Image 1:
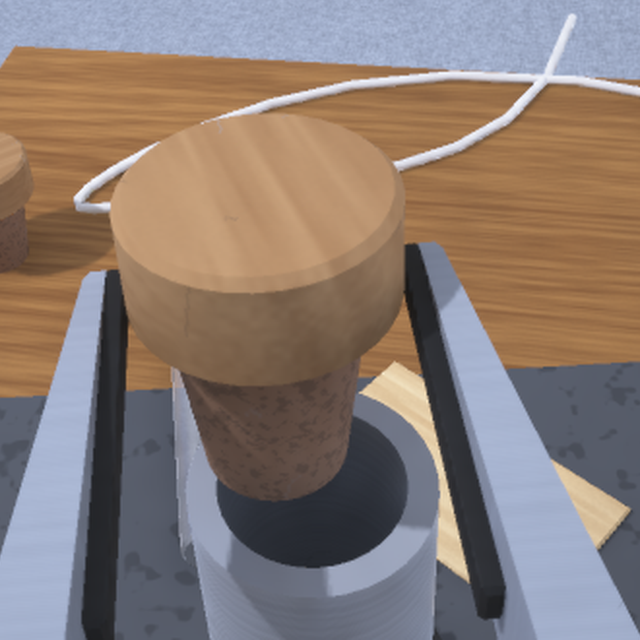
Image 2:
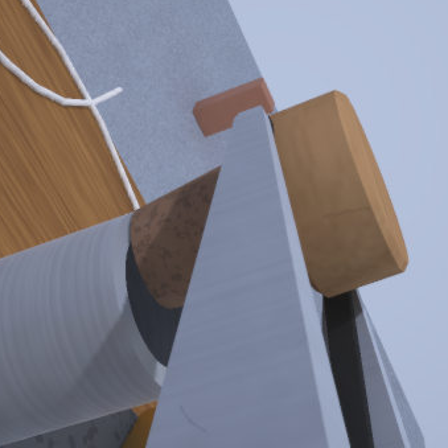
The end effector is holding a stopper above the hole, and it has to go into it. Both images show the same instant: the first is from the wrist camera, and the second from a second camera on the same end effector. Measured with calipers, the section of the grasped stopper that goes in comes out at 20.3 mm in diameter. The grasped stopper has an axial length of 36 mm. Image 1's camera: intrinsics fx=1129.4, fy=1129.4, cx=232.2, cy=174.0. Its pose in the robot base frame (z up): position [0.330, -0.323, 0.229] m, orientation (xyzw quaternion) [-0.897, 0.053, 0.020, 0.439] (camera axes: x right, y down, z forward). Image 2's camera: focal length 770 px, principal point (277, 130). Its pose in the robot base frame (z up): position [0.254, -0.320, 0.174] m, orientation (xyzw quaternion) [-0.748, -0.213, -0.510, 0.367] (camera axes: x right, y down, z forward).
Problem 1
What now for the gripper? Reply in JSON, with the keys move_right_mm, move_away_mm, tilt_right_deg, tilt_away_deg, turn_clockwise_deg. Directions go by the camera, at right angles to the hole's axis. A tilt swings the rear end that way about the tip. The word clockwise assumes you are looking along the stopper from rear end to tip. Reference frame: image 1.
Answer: {"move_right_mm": 3.6, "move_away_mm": -5.3, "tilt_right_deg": 0, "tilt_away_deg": -3, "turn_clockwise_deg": 0}
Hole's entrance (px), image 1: (311, 482)
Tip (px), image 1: (276, 443)
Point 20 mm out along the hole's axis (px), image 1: (303, 359)
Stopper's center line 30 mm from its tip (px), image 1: (259, 238)
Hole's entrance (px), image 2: (161, 299)
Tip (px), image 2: (156, 257)
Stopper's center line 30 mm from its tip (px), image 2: (336, 191)
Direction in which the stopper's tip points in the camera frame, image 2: [-0.92, 0.35, 0.17]
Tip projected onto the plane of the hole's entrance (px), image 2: (153, 258)
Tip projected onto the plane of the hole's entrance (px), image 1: (276, 446)
